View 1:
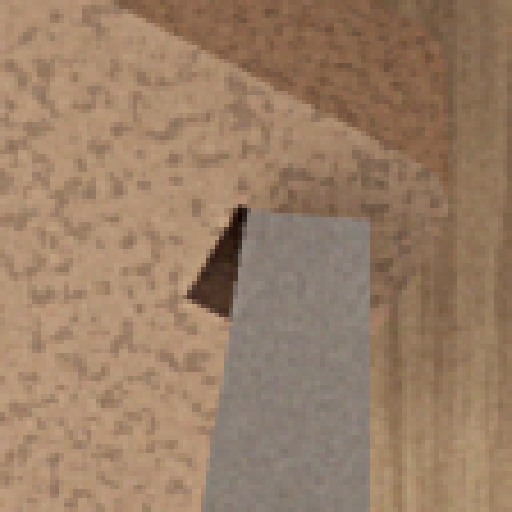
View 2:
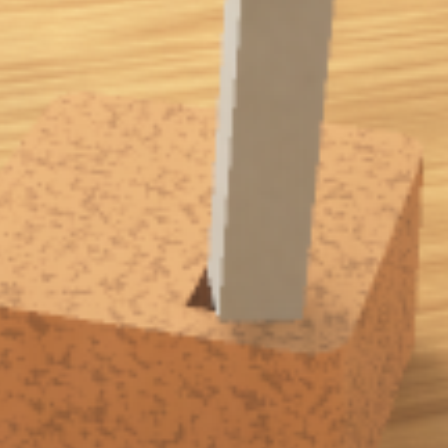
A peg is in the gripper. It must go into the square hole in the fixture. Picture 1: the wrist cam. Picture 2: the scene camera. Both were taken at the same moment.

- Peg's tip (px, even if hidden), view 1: [303, 268]
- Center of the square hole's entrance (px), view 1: [264, 278]
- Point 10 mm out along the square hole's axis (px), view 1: [257, 323]
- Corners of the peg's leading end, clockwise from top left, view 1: [254, 214], [362, 223], [351, 321], [246, 312]
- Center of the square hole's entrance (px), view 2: [237, 289]
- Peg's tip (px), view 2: [254, 299]
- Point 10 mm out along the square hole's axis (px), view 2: [236, 235]
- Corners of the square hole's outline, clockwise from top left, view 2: [209, 260], [289, 272], [267, 319], [184, 306]
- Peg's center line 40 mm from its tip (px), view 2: [273, 68]
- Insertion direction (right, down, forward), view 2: [-0.01, 0.80, 0.60]
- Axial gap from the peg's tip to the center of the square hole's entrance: 0.7 mm
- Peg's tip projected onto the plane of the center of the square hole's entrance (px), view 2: [254, 303]
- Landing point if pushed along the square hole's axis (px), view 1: [303, 265]
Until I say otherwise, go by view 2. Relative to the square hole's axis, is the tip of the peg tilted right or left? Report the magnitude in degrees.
Left, 4.3°
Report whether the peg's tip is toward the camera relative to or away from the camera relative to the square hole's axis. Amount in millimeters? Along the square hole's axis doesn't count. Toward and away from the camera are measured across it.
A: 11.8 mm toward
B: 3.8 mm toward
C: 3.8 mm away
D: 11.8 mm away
B
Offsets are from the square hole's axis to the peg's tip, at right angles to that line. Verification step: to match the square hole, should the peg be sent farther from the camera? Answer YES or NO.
YES
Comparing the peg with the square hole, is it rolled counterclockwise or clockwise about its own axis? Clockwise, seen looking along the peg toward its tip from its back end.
Counterclockwise
